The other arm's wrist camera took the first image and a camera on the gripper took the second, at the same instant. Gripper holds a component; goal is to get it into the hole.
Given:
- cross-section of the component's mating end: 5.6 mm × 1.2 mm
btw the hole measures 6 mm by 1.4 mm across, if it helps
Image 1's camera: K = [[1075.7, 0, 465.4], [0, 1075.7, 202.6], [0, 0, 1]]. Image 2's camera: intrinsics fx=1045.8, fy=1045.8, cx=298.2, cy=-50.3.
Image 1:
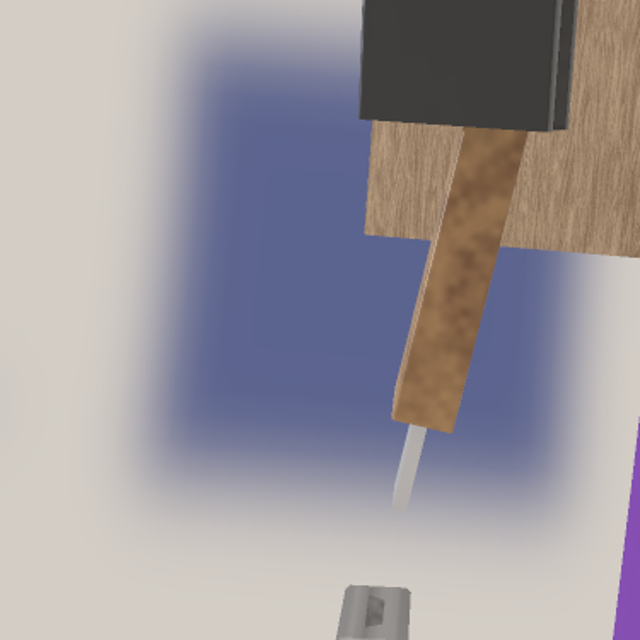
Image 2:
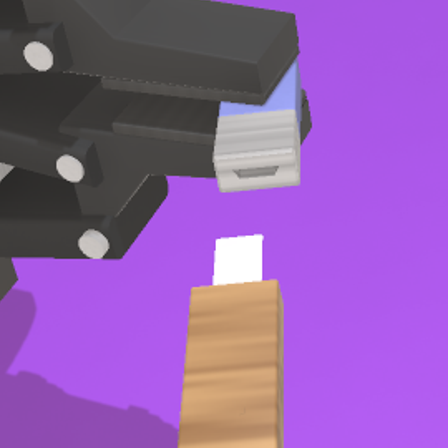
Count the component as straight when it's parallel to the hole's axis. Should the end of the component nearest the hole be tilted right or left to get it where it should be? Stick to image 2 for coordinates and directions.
right

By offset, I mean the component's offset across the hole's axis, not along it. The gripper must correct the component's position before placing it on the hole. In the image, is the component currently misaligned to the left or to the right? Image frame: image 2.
To the left

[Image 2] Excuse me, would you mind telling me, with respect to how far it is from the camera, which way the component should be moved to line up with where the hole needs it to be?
Nearer the camera

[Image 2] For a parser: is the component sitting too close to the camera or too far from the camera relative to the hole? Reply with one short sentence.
It is too far from the camera.

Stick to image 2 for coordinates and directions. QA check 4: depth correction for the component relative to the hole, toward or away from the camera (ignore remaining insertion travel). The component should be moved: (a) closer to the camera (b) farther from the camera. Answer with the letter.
a

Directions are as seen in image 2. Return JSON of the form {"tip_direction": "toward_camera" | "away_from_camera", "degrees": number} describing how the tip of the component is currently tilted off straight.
{"tip_direction": "toward_camera", "degrees": 10}

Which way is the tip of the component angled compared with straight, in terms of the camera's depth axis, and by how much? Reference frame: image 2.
Toward the camera, 10°

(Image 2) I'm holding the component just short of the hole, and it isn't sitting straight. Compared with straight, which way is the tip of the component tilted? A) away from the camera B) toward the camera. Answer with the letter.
B
